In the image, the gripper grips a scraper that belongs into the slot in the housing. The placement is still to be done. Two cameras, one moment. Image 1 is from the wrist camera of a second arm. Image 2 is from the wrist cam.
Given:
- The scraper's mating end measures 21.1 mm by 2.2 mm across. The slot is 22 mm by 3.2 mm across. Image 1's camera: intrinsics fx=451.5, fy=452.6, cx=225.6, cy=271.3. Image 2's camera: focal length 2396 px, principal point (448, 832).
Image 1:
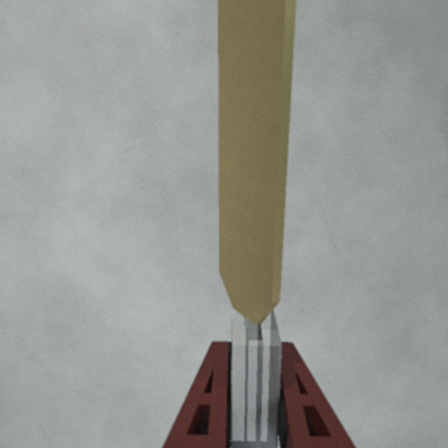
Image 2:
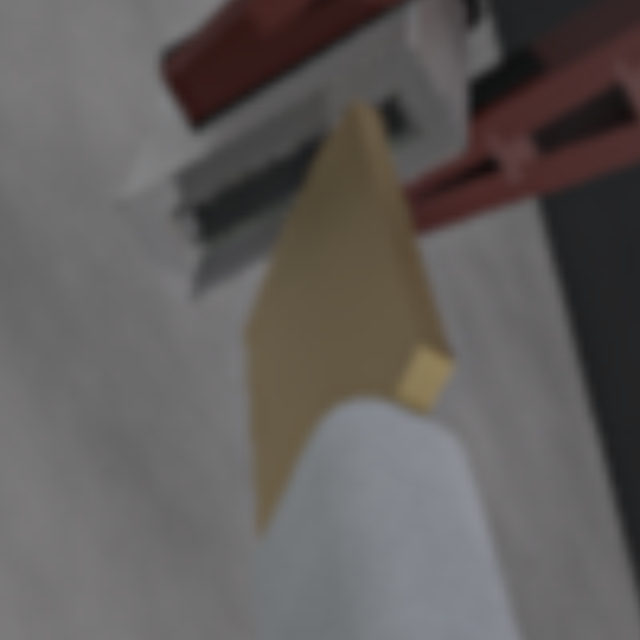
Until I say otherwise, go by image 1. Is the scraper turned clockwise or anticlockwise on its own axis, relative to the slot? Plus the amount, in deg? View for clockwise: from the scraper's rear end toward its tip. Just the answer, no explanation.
anticlockwise, 34 degrees

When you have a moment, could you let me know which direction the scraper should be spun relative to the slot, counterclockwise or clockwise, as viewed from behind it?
Clockwise

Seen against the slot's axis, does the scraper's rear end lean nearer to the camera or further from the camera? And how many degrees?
nearer, 7 degrees

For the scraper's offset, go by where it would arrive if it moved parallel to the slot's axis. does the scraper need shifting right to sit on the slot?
yes

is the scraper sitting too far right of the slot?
no

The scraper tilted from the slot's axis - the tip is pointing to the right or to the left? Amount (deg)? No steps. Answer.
0 degrees
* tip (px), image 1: (246, 316)
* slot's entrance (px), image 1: (254, 319)
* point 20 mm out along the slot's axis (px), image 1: (255, 236)
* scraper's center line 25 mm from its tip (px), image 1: (248, 213)
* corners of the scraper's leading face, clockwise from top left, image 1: (233, 308), (236, 307), (261, 324), (257, 325)
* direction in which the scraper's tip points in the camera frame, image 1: [0.00, 0.92, 0.38]
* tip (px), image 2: (305, 197)
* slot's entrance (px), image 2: (290, 177)
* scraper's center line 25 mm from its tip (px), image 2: (319, 281)
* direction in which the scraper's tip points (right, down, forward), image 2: [-0.09, -0.49, 0.87]
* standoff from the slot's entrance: 1 mm
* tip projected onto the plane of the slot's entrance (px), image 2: (306, 193)
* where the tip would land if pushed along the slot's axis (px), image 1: (246, 320)

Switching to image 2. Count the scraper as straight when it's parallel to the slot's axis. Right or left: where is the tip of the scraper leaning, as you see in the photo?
left

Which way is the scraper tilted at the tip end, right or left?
Left
